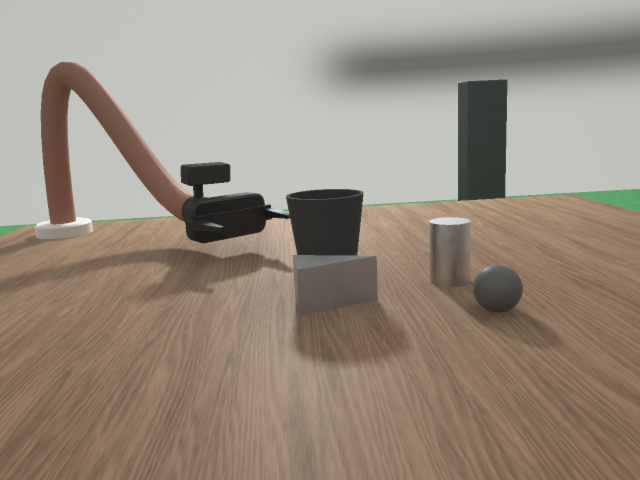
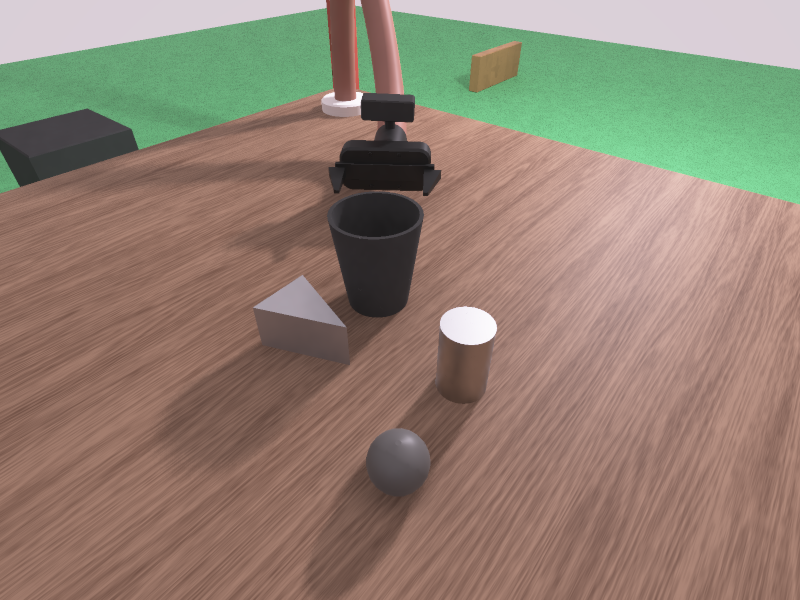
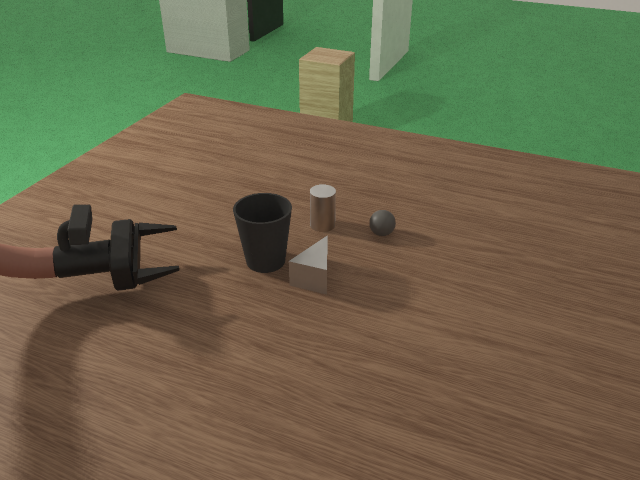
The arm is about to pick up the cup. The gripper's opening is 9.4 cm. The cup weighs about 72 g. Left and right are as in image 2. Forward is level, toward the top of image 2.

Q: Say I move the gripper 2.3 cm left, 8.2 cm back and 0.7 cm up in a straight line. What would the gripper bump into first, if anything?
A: Nothing
